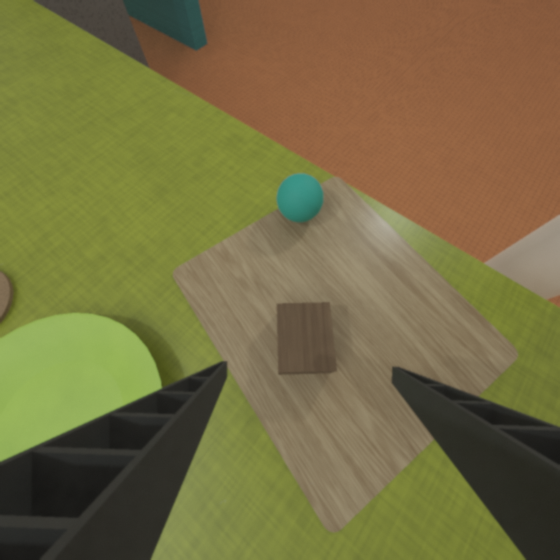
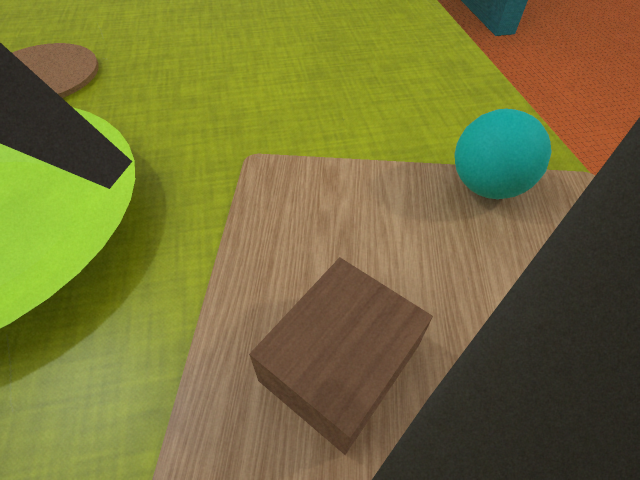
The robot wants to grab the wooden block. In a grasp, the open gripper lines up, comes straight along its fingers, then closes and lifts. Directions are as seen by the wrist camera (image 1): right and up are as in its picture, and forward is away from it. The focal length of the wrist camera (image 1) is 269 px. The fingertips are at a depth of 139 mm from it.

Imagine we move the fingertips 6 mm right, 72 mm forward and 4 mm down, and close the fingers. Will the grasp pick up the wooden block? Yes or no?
No

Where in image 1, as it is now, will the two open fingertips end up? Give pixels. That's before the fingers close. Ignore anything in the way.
(253, 344) and (361, 347)
